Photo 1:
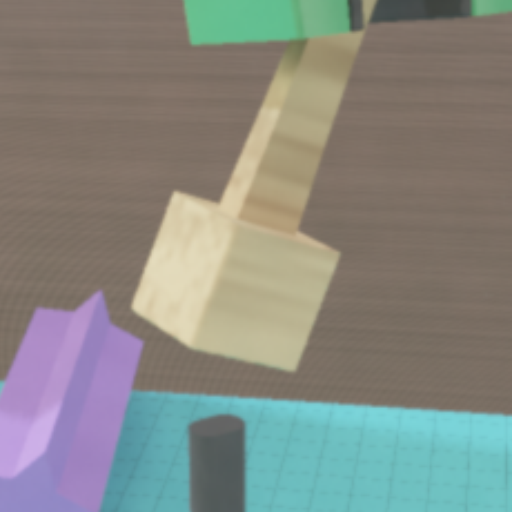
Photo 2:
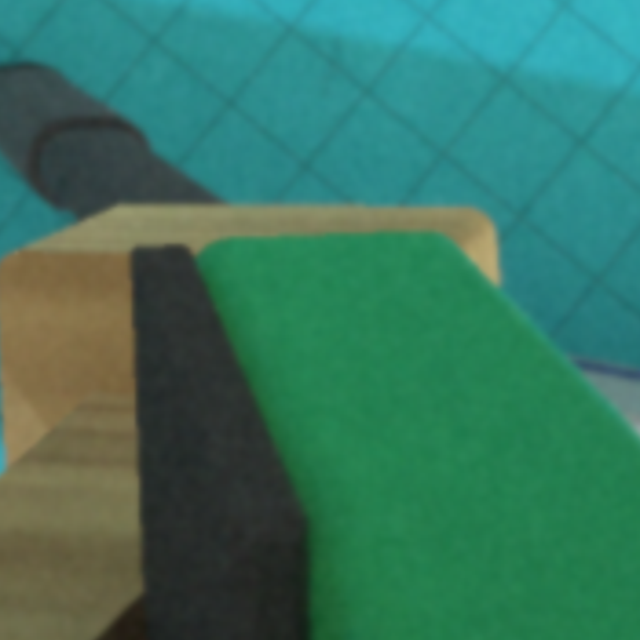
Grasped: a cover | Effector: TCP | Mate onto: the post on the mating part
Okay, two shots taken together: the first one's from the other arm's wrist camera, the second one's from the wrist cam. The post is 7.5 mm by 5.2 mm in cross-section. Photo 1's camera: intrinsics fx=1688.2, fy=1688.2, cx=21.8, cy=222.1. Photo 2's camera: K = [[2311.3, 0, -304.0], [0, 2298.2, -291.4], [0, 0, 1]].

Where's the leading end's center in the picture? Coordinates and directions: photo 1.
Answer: (212, 340)
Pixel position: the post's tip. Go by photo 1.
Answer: (216, 424)
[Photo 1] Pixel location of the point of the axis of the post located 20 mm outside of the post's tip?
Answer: (214, 278)
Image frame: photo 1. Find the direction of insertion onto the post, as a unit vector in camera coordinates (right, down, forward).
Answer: [0.05, 0.94, 0.32]
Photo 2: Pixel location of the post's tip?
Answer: (252, 303)
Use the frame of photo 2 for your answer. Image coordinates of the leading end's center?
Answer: (304, 374)
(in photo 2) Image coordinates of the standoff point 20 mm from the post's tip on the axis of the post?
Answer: (357, 394)
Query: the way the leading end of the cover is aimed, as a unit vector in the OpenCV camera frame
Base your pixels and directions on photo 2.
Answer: [0.44, 0.07, 0.90]
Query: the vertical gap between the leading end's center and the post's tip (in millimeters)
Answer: 11.3
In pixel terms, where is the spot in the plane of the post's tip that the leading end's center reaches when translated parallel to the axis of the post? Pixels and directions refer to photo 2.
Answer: (250, 325)
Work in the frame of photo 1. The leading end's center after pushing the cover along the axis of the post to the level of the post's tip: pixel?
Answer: (213, 421)
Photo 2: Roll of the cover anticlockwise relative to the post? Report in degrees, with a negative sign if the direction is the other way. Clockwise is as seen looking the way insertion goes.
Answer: 0
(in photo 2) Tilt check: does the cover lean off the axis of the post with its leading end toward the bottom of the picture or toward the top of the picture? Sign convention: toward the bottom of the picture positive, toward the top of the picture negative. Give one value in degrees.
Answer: 0
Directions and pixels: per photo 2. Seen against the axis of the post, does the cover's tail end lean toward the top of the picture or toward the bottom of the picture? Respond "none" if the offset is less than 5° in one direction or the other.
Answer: none
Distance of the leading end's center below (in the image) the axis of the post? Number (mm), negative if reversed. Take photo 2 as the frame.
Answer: 1.1
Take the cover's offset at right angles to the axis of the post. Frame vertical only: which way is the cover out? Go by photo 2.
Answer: Toward the bottom
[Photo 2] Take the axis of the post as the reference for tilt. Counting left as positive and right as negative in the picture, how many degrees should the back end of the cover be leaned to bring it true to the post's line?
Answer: -24°
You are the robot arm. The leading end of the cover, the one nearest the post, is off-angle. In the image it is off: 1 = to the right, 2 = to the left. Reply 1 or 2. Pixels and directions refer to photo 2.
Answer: 1
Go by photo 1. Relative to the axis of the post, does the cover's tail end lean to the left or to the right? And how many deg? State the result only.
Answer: 21° right
